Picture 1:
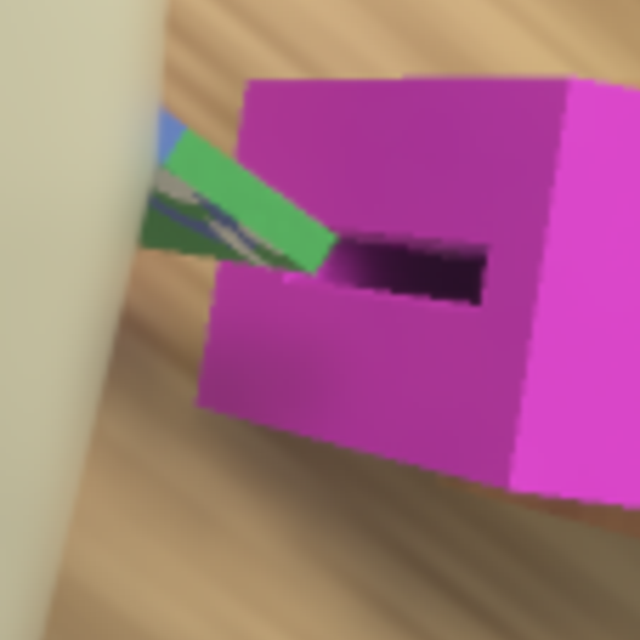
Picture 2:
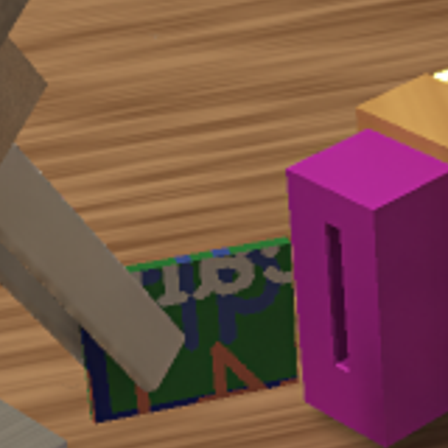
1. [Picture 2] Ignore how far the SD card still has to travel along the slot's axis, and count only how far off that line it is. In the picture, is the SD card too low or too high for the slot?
It's too high in the picture.

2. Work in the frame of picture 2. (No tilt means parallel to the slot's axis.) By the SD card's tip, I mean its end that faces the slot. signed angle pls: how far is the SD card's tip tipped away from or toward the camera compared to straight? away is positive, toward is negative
-19°

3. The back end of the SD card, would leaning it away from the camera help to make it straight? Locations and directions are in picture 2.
No

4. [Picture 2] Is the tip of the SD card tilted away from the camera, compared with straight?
No

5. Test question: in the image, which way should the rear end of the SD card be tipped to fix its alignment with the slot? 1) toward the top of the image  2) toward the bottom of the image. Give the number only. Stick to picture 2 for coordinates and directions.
2

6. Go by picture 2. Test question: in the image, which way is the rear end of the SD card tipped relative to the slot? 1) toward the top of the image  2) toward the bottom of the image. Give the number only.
1

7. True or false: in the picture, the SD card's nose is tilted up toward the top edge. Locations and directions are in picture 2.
False

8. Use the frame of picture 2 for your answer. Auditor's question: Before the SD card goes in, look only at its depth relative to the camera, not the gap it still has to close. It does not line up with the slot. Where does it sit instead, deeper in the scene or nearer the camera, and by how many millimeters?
Nearer the camera, 1 mm
